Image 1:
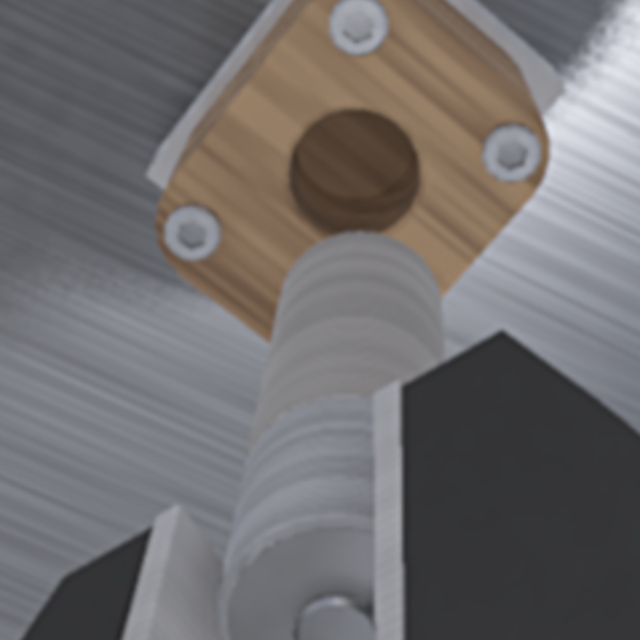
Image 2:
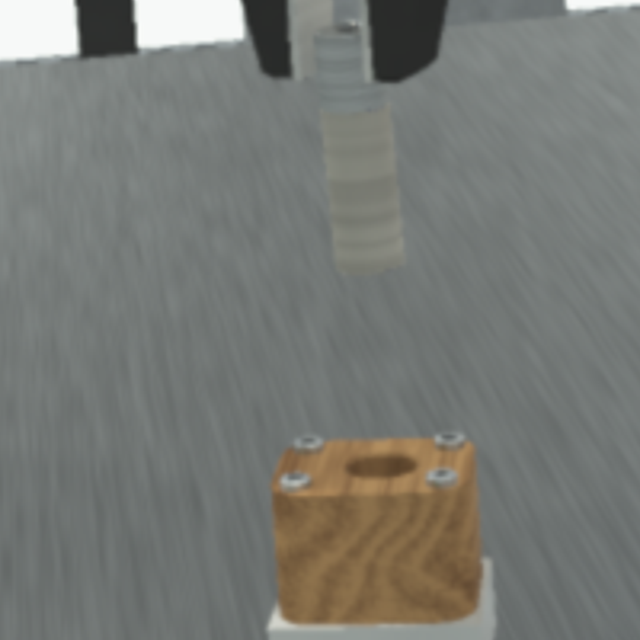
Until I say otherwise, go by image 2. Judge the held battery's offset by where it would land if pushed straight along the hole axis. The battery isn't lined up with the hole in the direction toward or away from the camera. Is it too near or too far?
Too near

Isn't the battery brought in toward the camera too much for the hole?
Yes

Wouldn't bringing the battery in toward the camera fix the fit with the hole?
No

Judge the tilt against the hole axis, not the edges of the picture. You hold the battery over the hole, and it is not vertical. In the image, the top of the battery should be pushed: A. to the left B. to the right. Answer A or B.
B

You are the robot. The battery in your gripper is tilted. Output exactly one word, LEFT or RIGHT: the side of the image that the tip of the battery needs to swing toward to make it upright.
LEFT

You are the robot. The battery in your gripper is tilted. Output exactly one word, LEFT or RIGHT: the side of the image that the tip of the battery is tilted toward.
RIGHT
